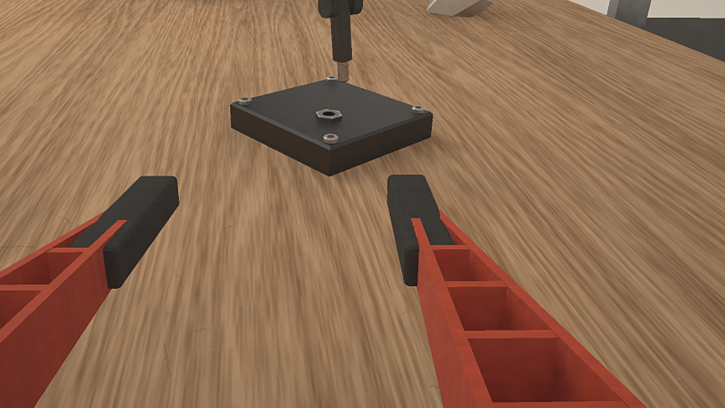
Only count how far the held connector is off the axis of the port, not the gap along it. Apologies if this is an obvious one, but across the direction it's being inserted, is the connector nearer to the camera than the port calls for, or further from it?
further
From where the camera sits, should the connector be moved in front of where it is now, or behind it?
in front
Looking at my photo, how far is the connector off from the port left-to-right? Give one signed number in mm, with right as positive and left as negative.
+7 mm
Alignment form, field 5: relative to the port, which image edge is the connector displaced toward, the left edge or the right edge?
Right edge
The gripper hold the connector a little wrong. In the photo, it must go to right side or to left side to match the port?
Left side
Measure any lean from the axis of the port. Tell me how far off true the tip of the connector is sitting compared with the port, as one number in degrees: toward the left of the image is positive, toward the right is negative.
-5°
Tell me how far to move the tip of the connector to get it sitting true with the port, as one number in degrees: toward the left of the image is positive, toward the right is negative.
5°
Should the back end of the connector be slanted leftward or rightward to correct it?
It should be slanted rightward.
